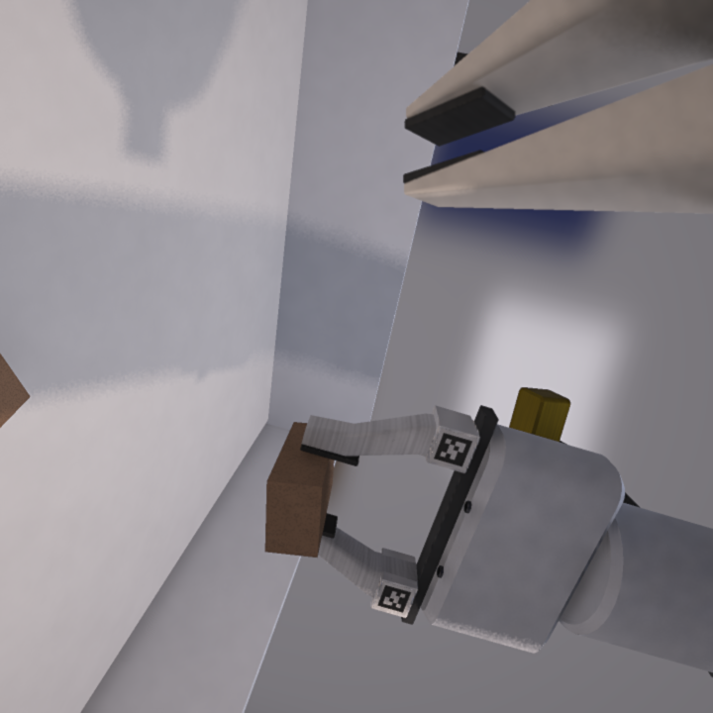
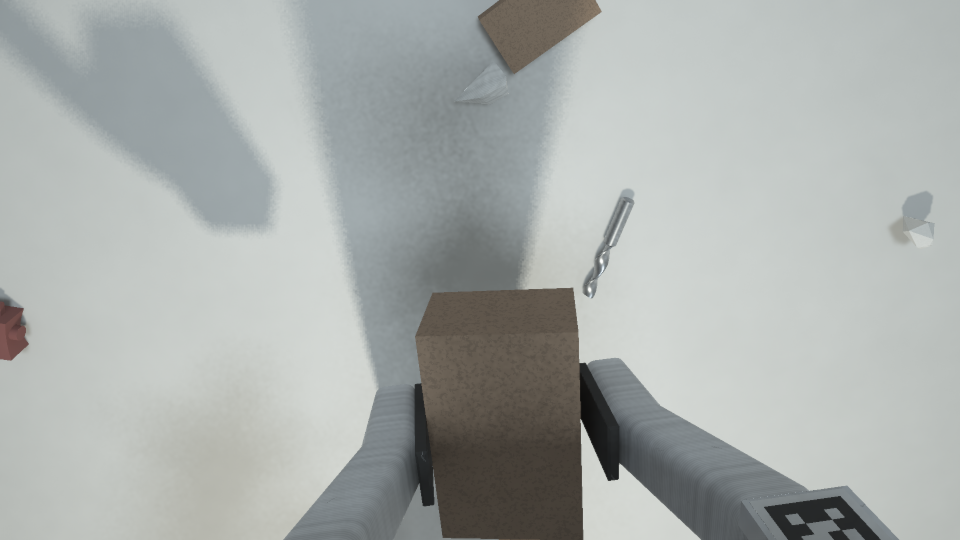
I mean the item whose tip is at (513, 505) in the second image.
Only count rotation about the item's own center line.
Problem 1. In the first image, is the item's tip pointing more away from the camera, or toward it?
Toward
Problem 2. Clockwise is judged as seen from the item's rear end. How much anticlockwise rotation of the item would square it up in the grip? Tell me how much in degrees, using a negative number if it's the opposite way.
11
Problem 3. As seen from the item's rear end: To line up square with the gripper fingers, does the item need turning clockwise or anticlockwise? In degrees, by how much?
11 deg anticlockwise
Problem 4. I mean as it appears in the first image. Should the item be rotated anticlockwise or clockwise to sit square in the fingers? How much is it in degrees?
11 deg clockwise
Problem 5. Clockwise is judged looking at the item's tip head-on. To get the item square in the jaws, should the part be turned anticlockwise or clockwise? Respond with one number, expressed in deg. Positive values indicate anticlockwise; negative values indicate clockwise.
-11
